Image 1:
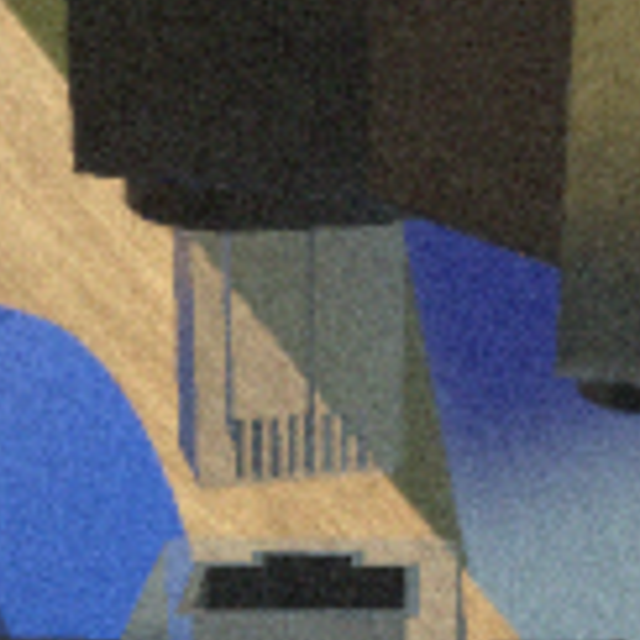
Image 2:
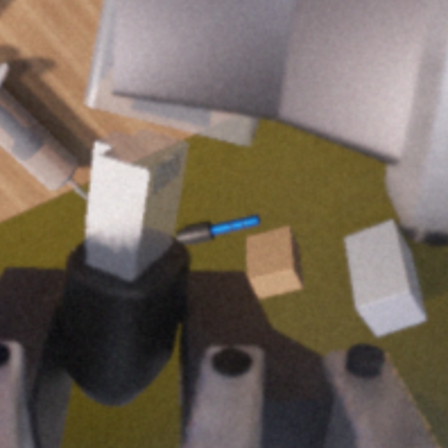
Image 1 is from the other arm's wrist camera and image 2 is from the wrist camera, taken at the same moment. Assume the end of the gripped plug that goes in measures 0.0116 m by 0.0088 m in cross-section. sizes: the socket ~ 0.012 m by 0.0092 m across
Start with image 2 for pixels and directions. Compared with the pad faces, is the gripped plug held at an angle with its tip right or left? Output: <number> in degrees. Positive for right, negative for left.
8
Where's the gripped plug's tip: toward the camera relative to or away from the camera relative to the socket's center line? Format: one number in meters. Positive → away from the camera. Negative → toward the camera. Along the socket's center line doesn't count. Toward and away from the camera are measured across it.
0.0010
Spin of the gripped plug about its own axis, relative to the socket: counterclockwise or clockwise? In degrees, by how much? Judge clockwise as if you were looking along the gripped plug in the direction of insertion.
Counterclockwise, 18 degrees
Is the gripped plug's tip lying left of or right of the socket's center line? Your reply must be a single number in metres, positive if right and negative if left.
-0.0022
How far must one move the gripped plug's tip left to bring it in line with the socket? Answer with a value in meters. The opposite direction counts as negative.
-0.0022
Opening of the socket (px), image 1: [302, 589]
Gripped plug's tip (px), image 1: [287, 462]
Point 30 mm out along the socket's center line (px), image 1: [294, 58]
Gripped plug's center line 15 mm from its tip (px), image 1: [285, 206]
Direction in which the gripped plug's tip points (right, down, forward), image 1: [-0.01, 0.96, 0.29]
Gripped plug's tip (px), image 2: [145, 147]
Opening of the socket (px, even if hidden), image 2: [176, 99]
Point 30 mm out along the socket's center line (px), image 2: [127, 308]
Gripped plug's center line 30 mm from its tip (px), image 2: [119, 343]
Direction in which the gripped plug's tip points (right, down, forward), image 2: [0.14, -0.92, -0.36]
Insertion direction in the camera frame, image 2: [0.22, -0.90, -0.37]
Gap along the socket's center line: 0.0069 m
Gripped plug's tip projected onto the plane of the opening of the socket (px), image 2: [157, 93]
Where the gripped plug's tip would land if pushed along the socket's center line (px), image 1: [290, 575]
